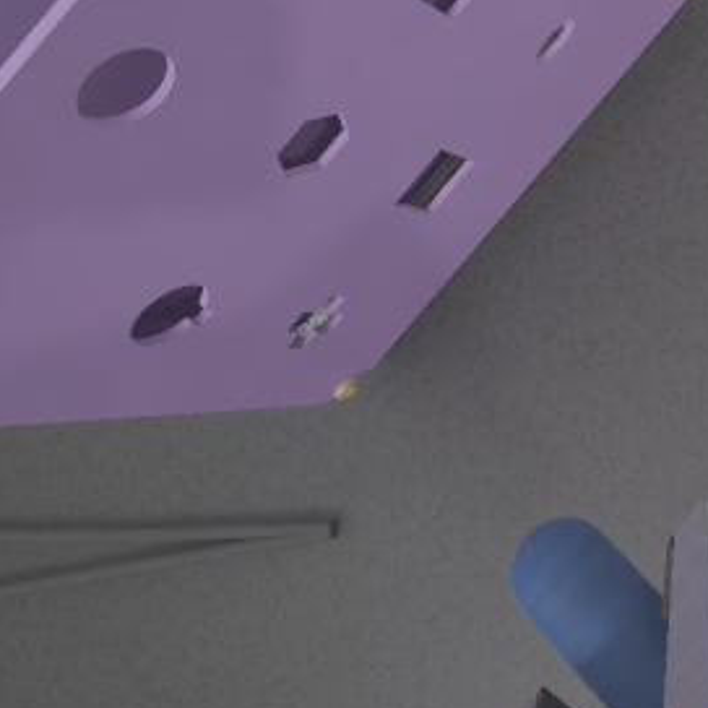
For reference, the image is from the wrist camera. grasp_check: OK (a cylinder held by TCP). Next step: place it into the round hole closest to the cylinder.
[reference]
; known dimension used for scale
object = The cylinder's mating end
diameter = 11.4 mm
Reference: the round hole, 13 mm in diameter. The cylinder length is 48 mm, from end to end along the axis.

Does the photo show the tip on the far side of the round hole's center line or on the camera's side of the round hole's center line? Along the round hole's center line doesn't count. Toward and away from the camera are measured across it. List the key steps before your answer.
Tip at (529, 533), round hole at (127, 87)
Gap along the axis ≈ 80.7 mm
Pushed straight in, it lands at (124, 84)
Its miss has a component of 4.1 px towards the camera
Scale that way ≈ 5.25 px/mm
Offset = 4.1 / 5.25 = 0.8 mm
Final answer: Camera's side
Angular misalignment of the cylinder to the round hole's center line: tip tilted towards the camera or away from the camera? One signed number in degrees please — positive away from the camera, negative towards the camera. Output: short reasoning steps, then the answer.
If it were straight, the cylinder would be seen about 78° from end-on
It's seen about 78° from end-on
Its tail end leans 78 - 78 = 0°
Final answer: 0
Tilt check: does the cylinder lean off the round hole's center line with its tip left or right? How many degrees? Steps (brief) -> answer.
Tip at (529, 533)
20 mm back along its center line: (658, 676)
If it were straight, that would be at (658, 676)
The difference has a component of 0.4 px right
At about 10.46 px/mm, that's 0.4 / 10.46 = 0.0 mm
Its tail end leans asin(0.0 / 20) = 0° that way
Final answer: 0 degrees
